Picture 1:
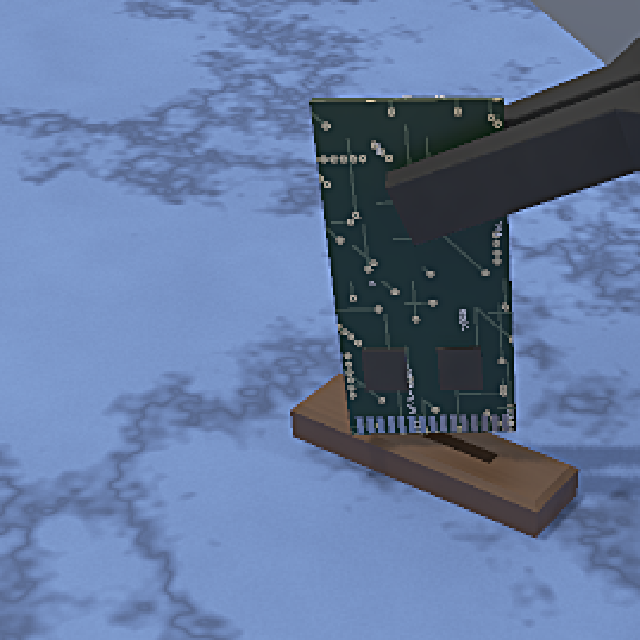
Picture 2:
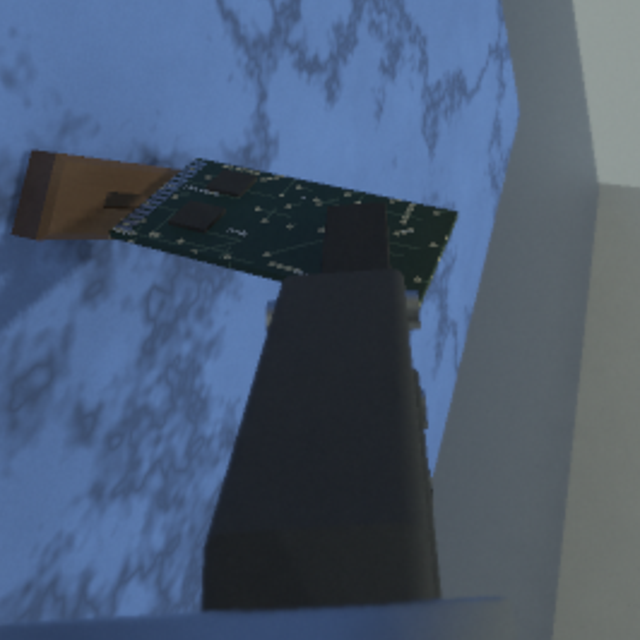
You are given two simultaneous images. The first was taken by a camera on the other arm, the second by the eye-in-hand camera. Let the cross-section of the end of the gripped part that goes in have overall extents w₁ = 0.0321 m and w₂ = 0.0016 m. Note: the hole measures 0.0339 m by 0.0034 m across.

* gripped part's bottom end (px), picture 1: [434, 431]
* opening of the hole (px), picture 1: [421, 429]
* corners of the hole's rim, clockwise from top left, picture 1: [346, 405], [356, 397], [499, 454], [489, 463]
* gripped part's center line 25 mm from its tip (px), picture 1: [424, 313]
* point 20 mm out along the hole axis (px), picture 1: [419, 342]
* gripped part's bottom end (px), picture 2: [156, 194]
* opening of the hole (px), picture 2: [157, 203]
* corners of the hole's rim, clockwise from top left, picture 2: [107, 191], [202, 198], [199, 213], [103, 208]
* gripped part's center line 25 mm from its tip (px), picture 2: [258, 217]
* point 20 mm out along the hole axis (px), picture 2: [232, 216]
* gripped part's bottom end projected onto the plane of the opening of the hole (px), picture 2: [146, 192]
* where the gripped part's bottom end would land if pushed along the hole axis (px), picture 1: [434, 442]
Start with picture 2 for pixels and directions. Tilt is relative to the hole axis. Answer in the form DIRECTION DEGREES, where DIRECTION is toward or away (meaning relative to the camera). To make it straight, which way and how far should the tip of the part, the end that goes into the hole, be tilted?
away 6.4
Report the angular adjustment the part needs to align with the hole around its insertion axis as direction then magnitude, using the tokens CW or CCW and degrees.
CW 31.4
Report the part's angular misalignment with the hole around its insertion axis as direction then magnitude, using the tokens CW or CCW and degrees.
CCW 31.4
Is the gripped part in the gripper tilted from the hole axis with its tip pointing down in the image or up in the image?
up
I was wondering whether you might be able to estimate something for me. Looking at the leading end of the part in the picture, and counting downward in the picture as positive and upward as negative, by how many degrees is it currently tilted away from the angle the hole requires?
-2.7°
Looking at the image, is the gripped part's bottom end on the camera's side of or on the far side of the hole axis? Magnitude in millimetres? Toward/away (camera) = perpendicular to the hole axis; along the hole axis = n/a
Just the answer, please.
5 mm to the camera's side
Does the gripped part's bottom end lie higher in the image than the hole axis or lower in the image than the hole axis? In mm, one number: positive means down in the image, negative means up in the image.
-2
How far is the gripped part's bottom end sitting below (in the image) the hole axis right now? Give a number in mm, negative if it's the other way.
-2
